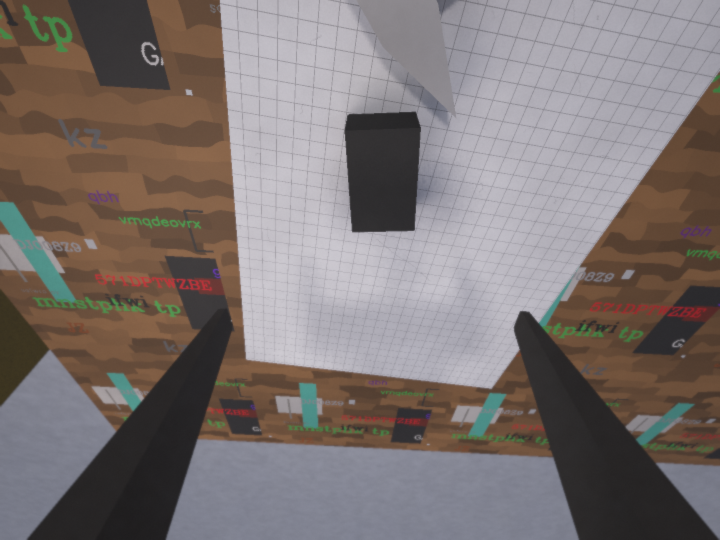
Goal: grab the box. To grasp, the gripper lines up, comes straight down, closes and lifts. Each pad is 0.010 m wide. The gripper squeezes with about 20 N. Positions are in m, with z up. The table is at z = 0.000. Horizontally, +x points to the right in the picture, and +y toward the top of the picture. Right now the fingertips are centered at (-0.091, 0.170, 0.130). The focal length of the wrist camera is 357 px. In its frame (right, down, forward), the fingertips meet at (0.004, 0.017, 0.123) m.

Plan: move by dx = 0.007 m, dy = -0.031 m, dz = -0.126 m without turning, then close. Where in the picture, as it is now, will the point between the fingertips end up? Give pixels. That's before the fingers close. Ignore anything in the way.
(381, 210)

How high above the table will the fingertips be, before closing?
0.005 m

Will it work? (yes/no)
yes

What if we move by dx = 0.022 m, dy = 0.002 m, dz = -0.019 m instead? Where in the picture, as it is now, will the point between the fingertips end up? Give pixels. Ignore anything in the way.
(429, 278)

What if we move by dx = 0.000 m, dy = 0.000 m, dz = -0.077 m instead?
(372, 206)

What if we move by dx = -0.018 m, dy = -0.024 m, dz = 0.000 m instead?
(322, 358)

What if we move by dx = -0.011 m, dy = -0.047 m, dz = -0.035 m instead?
(348, 329)

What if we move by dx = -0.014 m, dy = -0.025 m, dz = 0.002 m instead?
(334, 365)

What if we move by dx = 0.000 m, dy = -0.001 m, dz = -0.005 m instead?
(371, 310)

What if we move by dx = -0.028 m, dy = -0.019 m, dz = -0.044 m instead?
(311, 275)

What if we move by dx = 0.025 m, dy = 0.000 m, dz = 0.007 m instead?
(446, 335)
